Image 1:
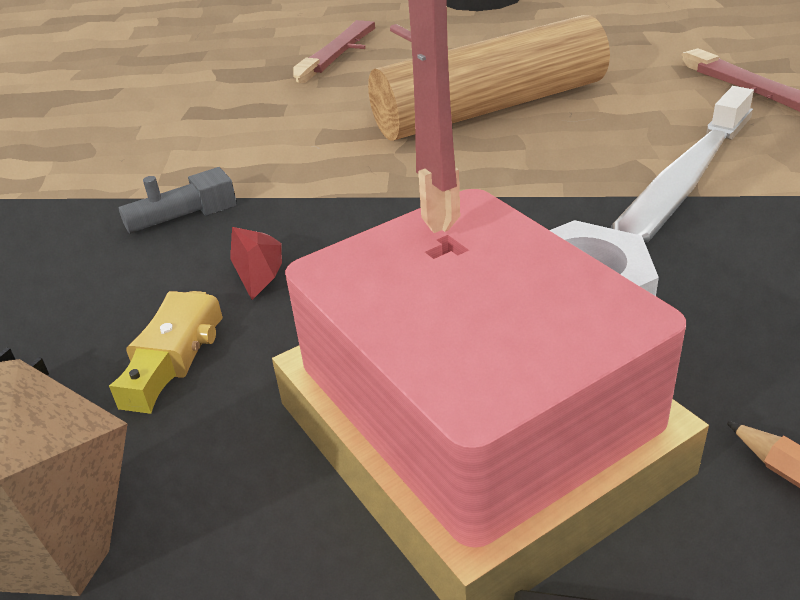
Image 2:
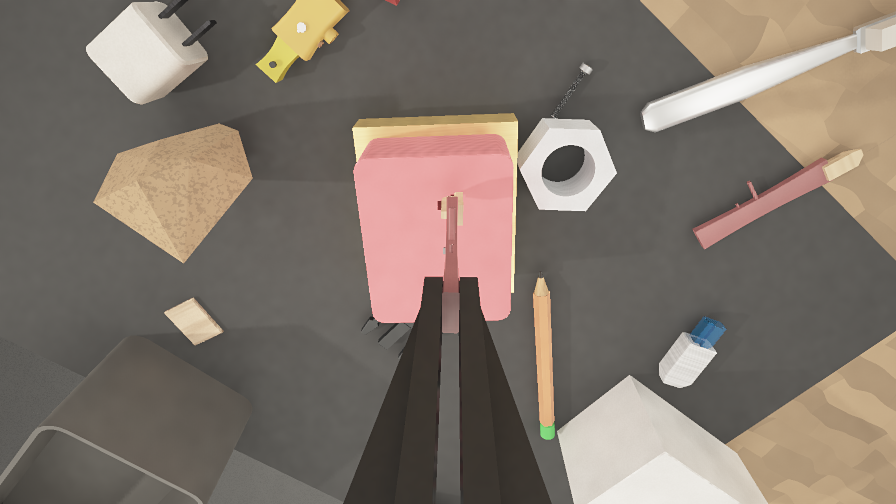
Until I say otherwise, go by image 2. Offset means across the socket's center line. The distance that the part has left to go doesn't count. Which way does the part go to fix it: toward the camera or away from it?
Away from the camera, 4 mm.
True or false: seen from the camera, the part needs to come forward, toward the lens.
False
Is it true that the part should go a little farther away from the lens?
Yes
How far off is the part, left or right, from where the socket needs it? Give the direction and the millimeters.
1 mm right
